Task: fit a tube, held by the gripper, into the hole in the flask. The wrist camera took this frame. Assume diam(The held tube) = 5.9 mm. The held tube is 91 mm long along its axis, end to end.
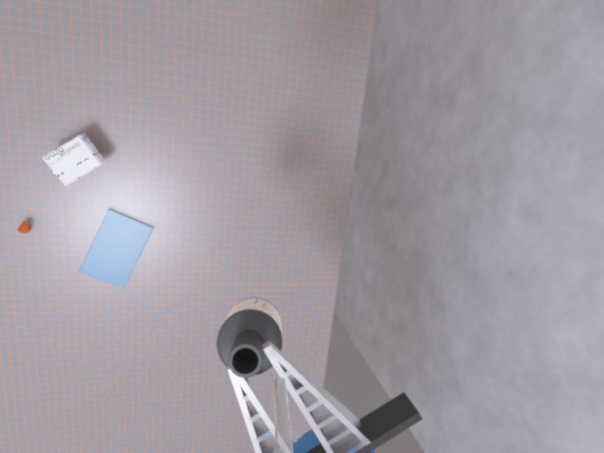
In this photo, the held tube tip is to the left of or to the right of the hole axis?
right

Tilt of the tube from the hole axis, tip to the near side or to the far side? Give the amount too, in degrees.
0 degrees

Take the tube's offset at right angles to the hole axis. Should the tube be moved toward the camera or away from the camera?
toward the camera
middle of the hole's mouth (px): (245, 361)
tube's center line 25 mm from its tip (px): (281, 403)
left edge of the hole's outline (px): (232, 360)
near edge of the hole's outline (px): (246, 347)
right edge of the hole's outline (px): (258, 361)
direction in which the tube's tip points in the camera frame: [-0.08, 0.04, 1.00]
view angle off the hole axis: 17 degrees
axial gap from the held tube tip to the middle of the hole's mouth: 0.2 mm
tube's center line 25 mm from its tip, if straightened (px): (280, 403)
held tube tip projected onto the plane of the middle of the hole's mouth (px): (279, 382)
